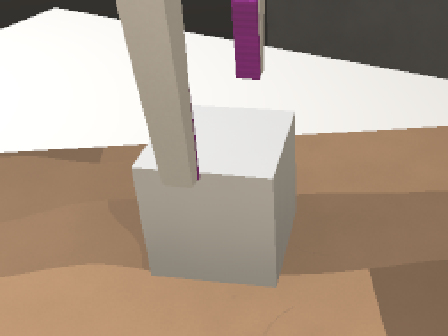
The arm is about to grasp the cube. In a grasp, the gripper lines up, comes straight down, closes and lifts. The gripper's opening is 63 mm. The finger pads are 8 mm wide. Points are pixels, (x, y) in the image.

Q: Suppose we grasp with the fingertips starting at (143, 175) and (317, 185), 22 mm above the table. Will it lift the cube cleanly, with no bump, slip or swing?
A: Yes.
